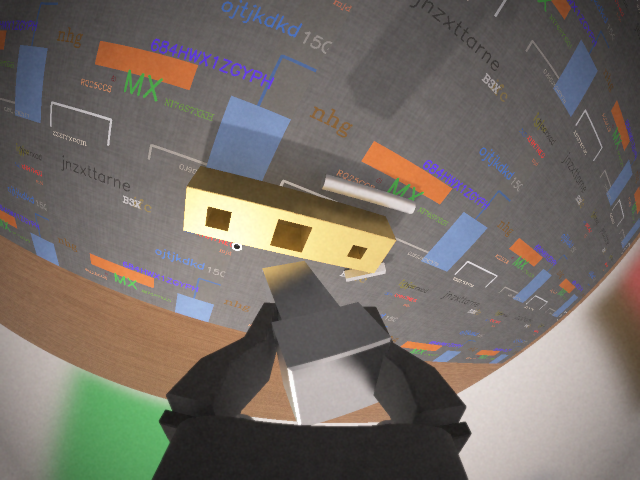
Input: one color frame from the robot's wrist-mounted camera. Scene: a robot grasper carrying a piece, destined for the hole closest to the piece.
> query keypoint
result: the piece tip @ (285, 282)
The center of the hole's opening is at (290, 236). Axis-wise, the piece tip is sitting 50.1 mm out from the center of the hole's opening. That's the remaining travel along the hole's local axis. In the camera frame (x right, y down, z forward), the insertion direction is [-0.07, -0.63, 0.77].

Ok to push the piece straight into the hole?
Not yet. Swing the piece's back end 14° left and 21° away from the camera, pivoting on its tip. Twist it 19° clockwise, as seen from its back end. Shift the piece 3.2 mm right and 3.1 mm away from the camera. Then guide it straight in.
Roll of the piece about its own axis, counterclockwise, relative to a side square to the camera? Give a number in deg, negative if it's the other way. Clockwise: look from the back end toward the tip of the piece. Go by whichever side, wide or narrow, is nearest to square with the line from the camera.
-18
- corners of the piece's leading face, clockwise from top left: (264, 268), (302, 262), (304, 295), (269, 302)
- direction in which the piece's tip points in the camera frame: [-0.33, -0.30, 0.89]
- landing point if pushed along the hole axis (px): (286, 233)
